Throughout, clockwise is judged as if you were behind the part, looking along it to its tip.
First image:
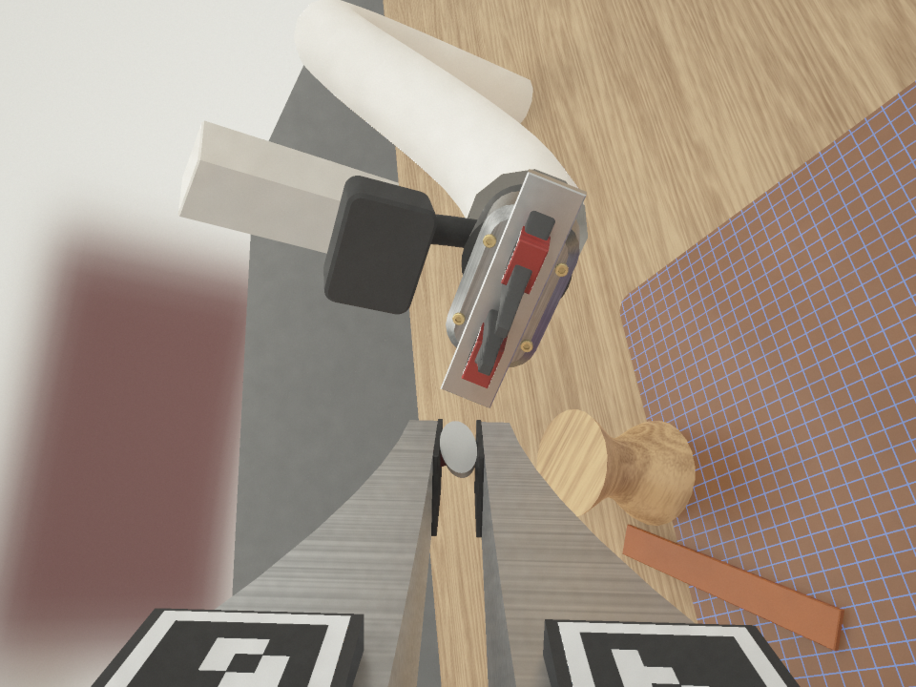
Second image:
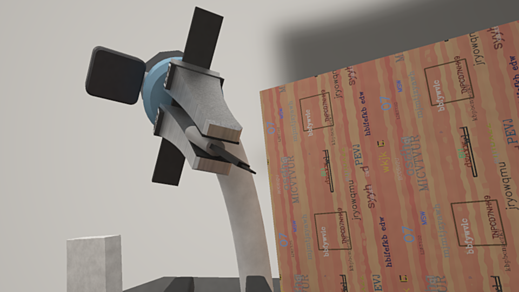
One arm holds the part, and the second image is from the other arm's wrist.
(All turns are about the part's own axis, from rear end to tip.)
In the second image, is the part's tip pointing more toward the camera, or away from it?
Toward

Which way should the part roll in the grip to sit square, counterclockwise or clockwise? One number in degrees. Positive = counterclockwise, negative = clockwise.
-15.2
